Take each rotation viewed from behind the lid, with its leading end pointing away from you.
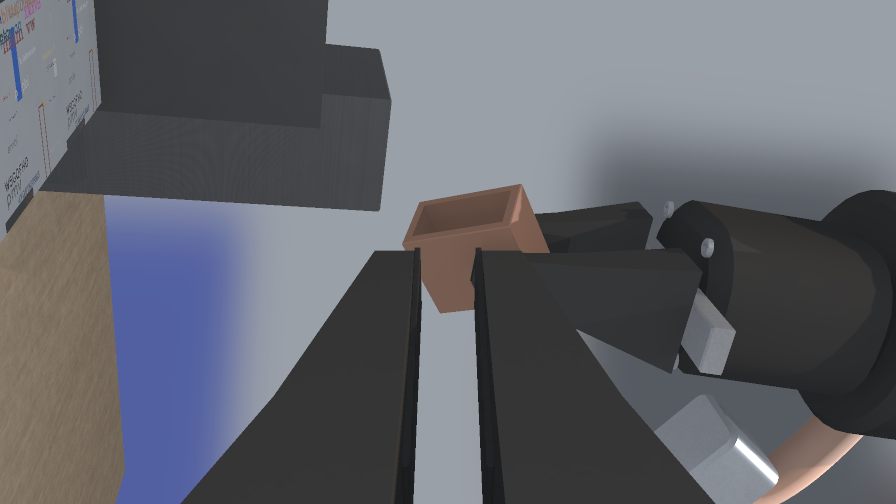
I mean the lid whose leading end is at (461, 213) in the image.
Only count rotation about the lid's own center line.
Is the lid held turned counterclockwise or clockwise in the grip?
counterclockwise
